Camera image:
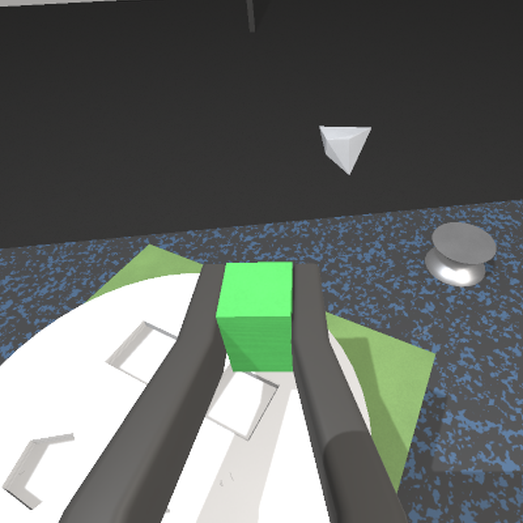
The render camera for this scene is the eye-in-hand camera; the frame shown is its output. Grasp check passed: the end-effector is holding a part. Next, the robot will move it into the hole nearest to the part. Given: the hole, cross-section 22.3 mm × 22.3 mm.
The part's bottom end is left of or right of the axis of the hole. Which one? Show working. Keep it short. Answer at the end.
Tip at (265, 344), hole at (238, 397)
Gap along the axis ≈ 25.9 mm
Pushed straight in, it lands at (271, 380)
Its miss has a component of 36.2 px right
Scale that way ≈ 2.67 px/mm
Offset = 36.2 / 2.67 = 13.6 mm
Final answer: right
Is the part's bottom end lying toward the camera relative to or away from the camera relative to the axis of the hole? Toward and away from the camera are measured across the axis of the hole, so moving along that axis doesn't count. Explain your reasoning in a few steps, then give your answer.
Tip at (265, 344), hole at (238, 397)
Gap along the axis ≈ 25.9 mm
Pushed straight in, it lands at (271, 380)
Its miss has a component of 7.0 px away from the camera
Scale that way ≈ 2.46 px/mm
Offset = 7.0 / 2.46 = 2.8 mm
Final answer: away
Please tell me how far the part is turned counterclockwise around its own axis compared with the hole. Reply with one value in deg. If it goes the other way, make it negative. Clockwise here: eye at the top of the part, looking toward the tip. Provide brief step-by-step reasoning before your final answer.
Across its tip, its midline runs from (236, 345) to (295, 344)
Matched to the hole, that would run from (241, 334) to (291, 356)
So it's rolled about 26° counterclockwise
Final answer: 26
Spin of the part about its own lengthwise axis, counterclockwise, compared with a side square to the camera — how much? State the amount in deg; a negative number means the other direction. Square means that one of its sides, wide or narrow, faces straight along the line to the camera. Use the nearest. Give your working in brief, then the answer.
Across its tip, its midline runs from (236, 345) to (295, 344)
Square to the camera, that would run from (236, 350) to (294, 339)
So it's rolled about 12° clockwise
Final answer: -12
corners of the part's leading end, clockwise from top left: (240, 320), (295, 320), (294, 371), (232, 372)
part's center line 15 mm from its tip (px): (261, 318)
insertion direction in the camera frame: [0.02, 0.70, 0.72]
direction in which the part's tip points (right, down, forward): [0.03, 0.70, 0.71]
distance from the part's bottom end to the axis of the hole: 13.8 mm
